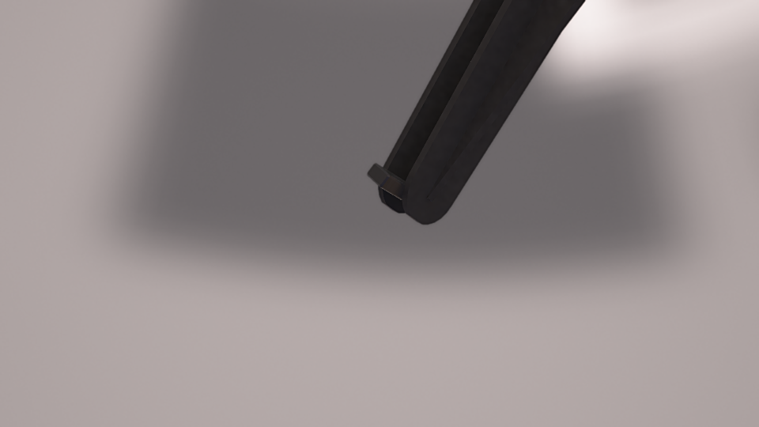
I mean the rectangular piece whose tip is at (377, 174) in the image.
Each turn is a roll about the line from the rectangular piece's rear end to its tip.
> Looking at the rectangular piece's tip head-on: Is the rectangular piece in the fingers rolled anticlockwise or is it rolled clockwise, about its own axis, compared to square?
clockwise
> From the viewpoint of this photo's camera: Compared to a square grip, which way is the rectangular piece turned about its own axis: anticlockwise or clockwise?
clockwise
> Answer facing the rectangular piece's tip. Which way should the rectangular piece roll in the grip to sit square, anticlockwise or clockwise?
anticlockwise
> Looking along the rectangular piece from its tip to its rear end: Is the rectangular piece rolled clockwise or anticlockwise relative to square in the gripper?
clockwise
